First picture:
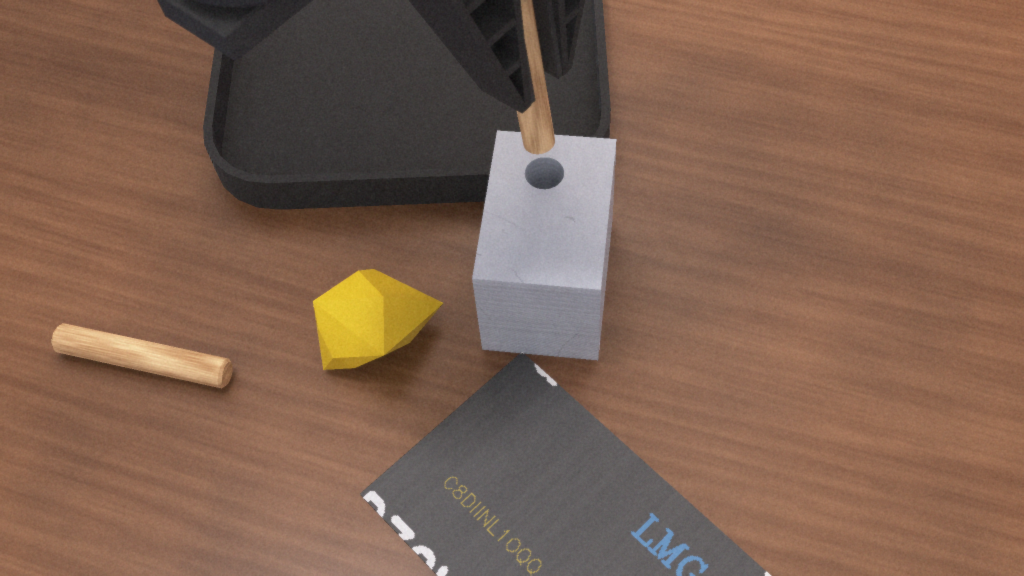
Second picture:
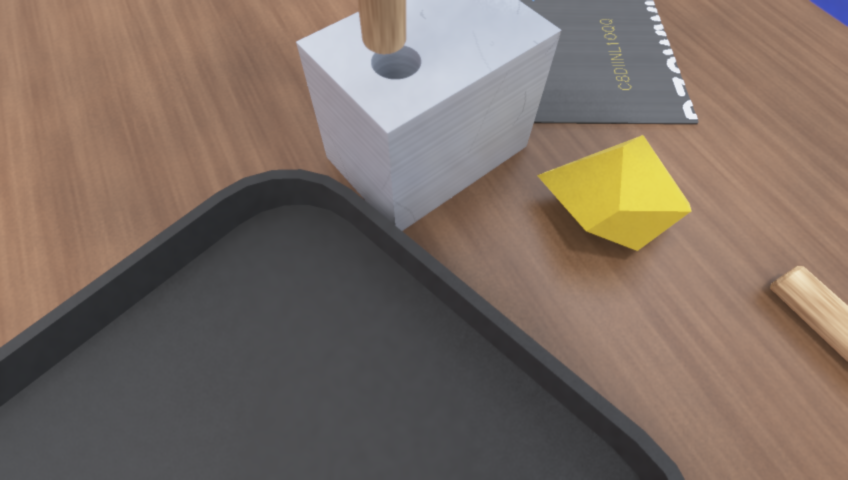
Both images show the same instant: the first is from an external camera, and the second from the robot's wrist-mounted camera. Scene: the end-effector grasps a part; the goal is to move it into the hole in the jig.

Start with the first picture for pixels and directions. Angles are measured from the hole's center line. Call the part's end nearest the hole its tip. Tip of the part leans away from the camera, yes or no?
No
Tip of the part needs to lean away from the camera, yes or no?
Yes
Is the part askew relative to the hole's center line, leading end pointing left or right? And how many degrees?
right, 5°
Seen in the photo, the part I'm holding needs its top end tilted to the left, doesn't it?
No
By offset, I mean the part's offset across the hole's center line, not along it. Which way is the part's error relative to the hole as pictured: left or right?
Left
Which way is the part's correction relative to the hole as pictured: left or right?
Right
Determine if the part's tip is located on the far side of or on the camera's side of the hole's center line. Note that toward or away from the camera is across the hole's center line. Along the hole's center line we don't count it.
far side
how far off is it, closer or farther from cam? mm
farther, 3.4 mm
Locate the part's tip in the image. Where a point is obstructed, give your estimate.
[539, 144]
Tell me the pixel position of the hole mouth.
[544, 173]
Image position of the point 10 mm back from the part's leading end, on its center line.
[534, 115]
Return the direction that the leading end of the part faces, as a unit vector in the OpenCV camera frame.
[0.14, 0.57, 0.81]
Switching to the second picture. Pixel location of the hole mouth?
[396, 61]
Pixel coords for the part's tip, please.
[384, 40]
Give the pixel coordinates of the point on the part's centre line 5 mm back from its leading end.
[382, 16]
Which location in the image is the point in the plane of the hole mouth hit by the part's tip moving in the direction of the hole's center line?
[386, 73]
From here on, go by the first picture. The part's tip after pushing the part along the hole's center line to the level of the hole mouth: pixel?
[540, 162]
